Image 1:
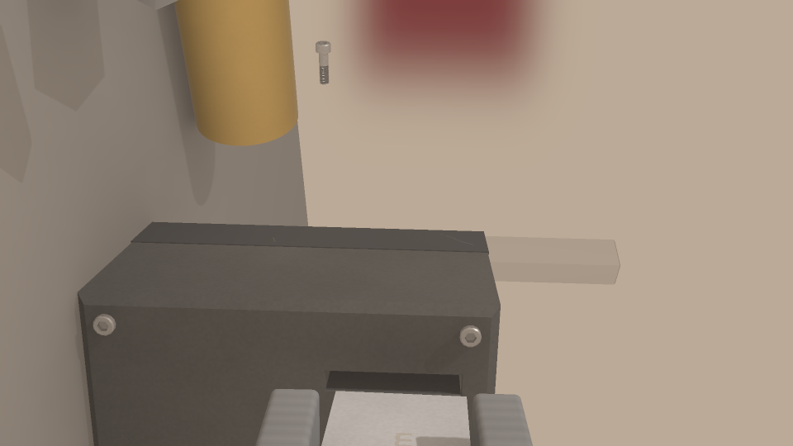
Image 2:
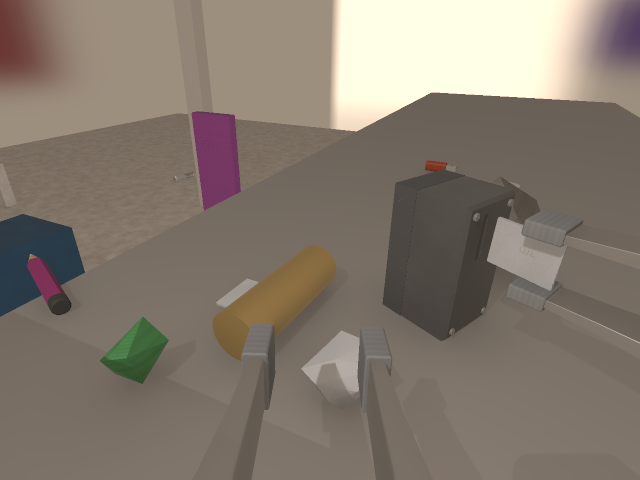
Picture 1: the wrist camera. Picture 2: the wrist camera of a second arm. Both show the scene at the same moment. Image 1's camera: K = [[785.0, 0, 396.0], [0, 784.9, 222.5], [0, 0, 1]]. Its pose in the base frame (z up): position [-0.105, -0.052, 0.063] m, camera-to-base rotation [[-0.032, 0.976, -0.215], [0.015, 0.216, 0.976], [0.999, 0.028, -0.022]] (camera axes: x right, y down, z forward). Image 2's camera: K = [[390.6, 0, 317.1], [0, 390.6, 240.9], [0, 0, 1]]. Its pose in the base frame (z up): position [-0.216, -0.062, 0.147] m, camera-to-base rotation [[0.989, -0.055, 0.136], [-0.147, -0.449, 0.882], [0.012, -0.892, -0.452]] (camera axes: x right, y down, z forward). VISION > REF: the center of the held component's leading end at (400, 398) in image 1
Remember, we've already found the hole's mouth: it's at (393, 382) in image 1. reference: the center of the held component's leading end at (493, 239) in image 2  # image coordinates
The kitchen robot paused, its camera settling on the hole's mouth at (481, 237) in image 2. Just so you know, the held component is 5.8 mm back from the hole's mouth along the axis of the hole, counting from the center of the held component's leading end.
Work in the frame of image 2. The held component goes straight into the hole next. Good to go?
Not yet. Move the held component 1.4 mm down in the image and 0.8 mm away from the camera. Then push it straight in.
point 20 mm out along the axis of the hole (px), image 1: (389, 441)
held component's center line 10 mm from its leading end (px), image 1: (398, 426)
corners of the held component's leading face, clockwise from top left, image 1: (335, 390), (466, 395), (466, 406), (335, 400)
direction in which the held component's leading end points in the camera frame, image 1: [0.05, -0.26, 0.96]
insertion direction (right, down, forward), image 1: [0.03, -0.30, 0.95]
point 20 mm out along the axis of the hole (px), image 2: (520, 252)
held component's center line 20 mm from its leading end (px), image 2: (532, 256)
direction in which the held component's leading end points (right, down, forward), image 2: [-0.59, -0.39, 0.71]
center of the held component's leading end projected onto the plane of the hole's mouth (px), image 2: (482, 235)
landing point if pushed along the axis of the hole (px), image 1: (401, 382)
